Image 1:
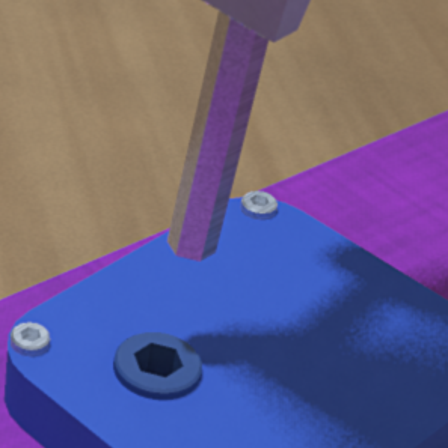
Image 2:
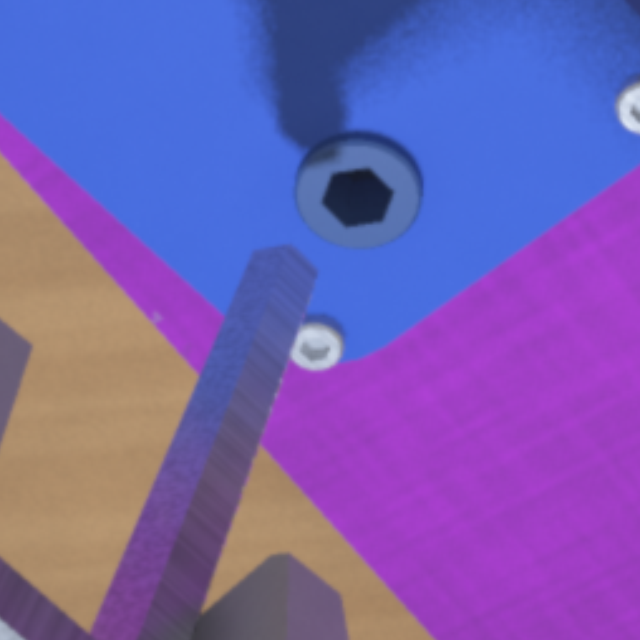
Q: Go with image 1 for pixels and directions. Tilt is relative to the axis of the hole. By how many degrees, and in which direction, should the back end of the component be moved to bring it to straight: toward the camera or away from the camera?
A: 5°, toward the camera
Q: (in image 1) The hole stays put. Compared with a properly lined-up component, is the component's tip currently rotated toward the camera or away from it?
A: The tip is rotated 5° toward the camera.
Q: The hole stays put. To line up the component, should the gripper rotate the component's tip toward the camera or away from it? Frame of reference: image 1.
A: Rotate the tip 5° away from the camera.
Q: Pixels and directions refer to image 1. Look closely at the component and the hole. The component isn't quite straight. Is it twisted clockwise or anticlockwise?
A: anticlockwise
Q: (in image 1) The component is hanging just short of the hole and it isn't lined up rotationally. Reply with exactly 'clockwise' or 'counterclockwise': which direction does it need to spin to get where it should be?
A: clockwise
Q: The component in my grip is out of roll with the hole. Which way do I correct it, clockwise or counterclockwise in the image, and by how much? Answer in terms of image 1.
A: Clockwise, by 3°.
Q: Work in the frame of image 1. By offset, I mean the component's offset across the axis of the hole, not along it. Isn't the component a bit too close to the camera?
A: No
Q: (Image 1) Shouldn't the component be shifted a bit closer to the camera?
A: Yes
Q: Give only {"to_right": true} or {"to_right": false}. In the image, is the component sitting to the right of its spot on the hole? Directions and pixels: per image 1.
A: {"to_right": true}
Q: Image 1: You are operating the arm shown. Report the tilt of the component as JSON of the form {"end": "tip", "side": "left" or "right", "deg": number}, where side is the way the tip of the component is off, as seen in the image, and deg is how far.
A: {"end": "tip", "side": "left", "deg": 3}
